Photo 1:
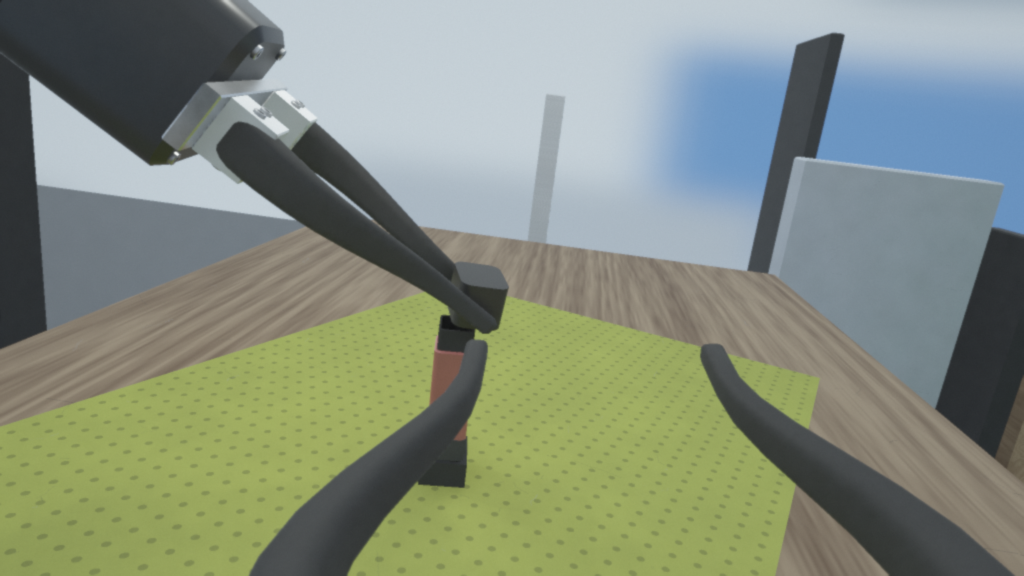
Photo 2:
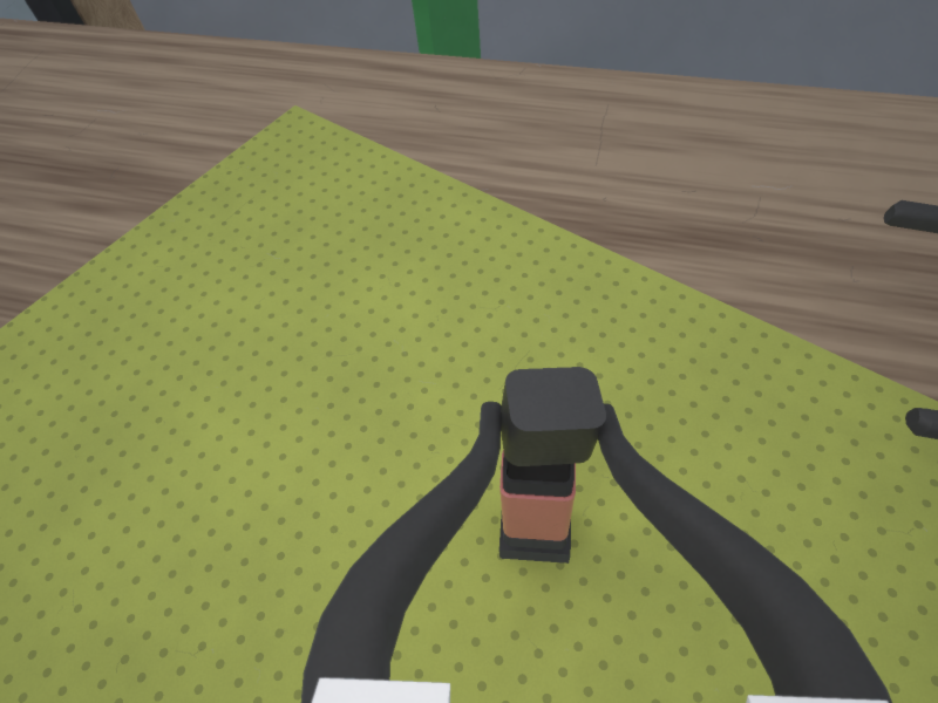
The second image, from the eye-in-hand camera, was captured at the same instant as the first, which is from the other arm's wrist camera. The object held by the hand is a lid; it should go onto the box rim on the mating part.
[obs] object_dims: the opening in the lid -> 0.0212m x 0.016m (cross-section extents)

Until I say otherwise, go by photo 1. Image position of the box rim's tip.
[457, 323]

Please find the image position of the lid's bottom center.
[472, 315]

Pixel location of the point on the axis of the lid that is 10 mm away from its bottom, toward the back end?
[477, 293]

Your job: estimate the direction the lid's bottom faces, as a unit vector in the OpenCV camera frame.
[-0.22, 0.91, 0.36]

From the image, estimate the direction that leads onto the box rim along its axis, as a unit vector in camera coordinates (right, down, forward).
[-0.12, 0.96, 0.26]

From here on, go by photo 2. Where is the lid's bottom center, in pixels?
[544, 434]

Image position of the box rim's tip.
[538, 459]

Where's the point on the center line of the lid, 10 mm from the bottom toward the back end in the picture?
[550, 414]

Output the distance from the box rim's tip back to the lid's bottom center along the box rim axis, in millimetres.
4.2

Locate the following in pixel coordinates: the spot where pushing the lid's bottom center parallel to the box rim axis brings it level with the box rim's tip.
[544, 441]

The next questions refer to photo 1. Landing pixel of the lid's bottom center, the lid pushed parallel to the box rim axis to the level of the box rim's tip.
[471, 325]

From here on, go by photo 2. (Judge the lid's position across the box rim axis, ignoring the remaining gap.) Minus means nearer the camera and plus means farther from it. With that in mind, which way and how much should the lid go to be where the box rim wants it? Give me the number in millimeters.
-5.5 mm

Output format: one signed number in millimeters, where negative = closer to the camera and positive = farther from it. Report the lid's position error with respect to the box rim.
5.5

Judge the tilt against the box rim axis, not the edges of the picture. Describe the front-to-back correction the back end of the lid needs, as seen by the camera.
Leaning toward the camera

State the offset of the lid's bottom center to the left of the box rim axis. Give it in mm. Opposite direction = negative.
-1.3

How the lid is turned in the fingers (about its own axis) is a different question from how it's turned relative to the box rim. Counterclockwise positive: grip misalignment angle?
+7°

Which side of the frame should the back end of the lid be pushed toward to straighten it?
Left

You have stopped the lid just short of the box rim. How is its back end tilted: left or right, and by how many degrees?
Right, 6°

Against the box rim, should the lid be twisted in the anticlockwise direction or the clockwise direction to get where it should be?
clockwise

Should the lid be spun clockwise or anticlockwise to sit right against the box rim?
clockwise

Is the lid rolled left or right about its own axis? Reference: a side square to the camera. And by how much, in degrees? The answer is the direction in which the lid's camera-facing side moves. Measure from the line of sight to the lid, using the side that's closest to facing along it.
22° right

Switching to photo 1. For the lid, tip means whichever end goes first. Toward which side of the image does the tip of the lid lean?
Left

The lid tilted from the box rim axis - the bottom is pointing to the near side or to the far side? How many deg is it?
6° to the far side
